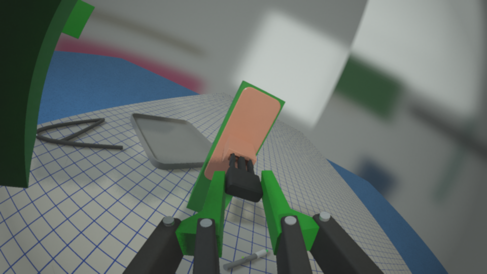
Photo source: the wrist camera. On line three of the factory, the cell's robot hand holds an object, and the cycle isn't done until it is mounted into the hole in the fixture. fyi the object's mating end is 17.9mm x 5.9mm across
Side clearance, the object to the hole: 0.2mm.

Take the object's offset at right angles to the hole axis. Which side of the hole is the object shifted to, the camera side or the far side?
The camera side, 2 mm.
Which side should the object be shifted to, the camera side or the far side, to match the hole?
The far side, 2 mm.
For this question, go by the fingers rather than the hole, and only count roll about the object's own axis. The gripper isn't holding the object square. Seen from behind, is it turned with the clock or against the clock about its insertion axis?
It's turned with the clock.
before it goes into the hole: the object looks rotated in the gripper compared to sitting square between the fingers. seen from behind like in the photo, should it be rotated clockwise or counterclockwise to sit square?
counterclockwise
